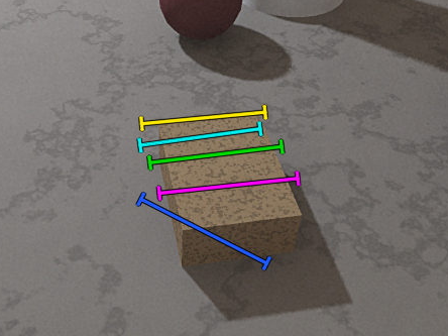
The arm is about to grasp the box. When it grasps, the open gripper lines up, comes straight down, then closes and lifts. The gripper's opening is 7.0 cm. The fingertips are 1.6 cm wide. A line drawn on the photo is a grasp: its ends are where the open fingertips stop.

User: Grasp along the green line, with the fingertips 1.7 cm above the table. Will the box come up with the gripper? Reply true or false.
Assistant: true
